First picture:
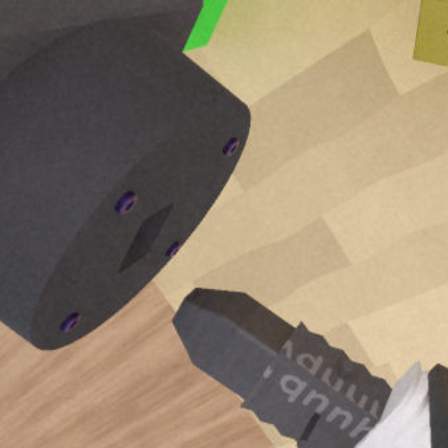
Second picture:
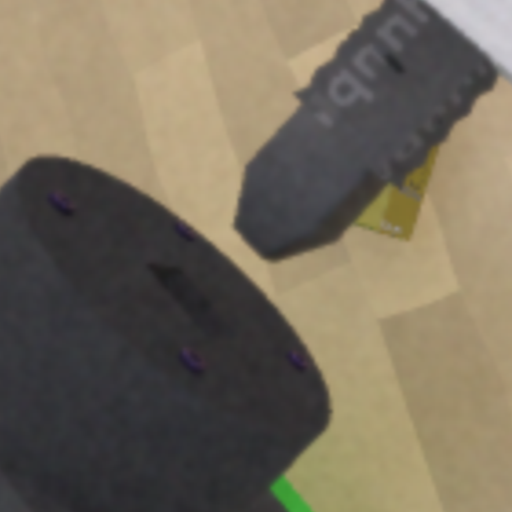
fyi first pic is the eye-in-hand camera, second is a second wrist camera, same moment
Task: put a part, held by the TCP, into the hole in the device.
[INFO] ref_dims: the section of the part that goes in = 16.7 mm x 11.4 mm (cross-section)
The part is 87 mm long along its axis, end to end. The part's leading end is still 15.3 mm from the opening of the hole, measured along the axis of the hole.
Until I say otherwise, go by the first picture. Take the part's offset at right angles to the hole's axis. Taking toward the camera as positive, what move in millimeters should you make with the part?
-1.6 mm
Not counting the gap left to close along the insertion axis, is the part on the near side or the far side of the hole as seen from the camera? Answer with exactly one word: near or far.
near
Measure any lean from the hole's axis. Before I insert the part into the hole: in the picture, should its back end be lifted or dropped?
Dropped
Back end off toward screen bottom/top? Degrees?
Toward screen top, 3°
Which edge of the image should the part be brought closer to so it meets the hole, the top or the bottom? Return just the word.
top
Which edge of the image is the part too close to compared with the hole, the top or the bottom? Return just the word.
bottom
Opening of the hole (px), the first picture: (145, 238)
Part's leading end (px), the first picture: (183, 304)
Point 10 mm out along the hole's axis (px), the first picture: (183, 267)
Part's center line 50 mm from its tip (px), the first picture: (373, 435)
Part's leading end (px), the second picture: (253, 245)
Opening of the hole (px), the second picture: (192, 301)
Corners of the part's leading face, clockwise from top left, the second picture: (231, 226), (245, 231), (275, 263), (262, 259)
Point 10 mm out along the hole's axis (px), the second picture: (233, 257)
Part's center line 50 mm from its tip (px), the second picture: (463, 15)
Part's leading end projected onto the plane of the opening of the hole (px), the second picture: (188, 314)
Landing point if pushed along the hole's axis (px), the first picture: (125, 258)
